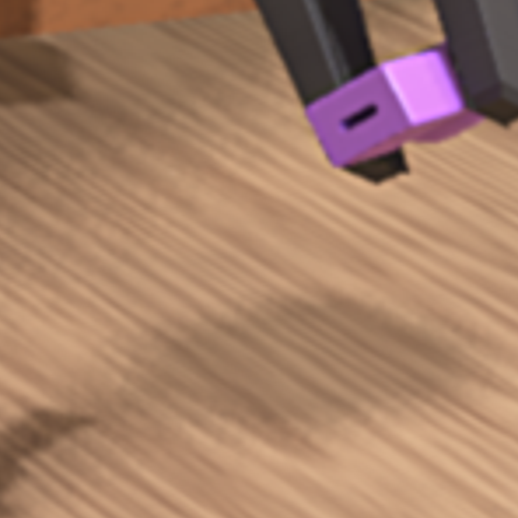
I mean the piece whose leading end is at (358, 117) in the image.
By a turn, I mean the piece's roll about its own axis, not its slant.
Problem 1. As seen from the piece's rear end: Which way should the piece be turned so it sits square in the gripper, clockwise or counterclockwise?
Counterclockwise
